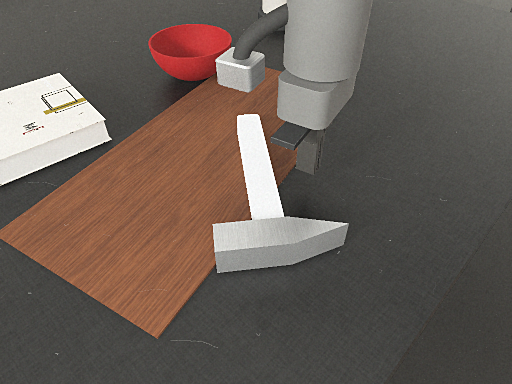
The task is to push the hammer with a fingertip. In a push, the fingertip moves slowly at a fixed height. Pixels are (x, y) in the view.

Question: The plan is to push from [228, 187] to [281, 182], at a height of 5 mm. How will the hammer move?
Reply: It slides, and turns clockwise by about 30° (seen from above).
